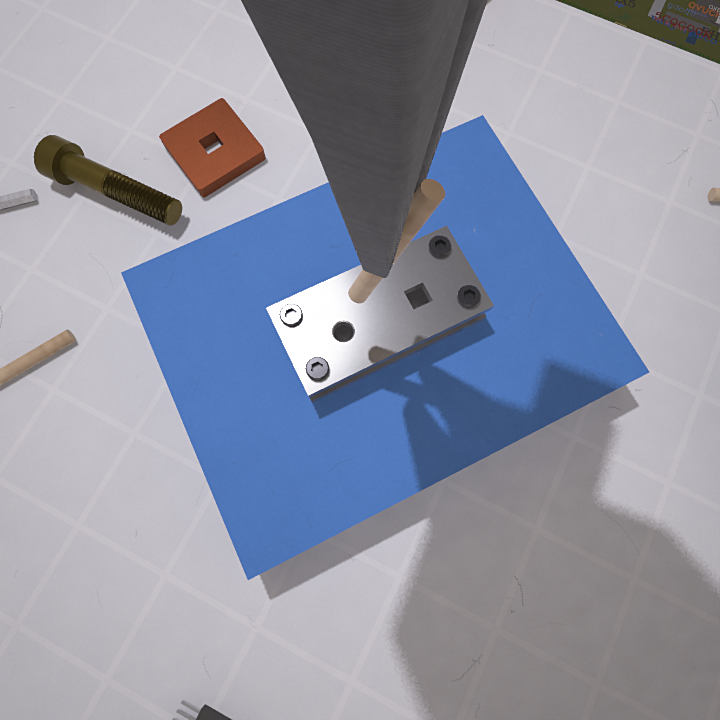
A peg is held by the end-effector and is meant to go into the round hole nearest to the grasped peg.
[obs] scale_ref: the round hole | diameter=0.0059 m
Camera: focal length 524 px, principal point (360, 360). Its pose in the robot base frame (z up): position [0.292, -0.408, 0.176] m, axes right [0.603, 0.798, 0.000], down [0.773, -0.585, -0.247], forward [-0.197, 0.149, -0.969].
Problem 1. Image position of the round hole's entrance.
(343, 331)

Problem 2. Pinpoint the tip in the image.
(357, 294)

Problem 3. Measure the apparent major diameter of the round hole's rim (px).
21

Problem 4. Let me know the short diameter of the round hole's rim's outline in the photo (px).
20

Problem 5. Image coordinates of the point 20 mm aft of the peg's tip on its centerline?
(390, 248)

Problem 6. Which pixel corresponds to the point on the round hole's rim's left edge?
(333, 331)

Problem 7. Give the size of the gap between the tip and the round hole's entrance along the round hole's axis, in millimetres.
24.1

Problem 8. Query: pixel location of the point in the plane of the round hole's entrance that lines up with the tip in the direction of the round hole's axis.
(357, 325)

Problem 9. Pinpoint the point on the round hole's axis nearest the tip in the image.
(340, 301)

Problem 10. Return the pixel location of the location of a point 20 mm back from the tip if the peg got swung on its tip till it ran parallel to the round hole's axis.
(357, 258)

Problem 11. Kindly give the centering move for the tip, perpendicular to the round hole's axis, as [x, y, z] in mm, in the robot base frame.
[-1.2, -4.3, 0.0]

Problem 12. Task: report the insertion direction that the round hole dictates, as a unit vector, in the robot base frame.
[0.00, 0.00, -1.00]

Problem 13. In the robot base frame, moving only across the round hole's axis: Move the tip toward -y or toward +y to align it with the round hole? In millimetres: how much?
4.3 mm -y

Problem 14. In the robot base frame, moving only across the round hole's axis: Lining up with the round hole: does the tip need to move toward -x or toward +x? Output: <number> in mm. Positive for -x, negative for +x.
1.2

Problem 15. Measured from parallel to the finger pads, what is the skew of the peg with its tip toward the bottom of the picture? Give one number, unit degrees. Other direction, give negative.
15

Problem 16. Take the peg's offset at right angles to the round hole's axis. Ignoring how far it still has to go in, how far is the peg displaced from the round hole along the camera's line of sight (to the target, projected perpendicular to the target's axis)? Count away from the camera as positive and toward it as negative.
+1.4 mm

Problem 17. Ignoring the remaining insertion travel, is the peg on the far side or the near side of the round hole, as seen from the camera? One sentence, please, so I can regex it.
It is on the far side.

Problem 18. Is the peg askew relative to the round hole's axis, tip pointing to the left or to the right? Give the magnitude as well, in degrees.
21 degrees left

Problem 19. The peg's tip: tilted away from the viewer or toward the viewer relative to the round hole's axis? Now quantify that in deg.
7 degrees toward

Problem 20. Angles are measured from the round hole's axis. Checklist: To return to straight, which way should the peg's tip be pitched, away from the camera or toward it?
The tip should be pitched 7° away from the camera.
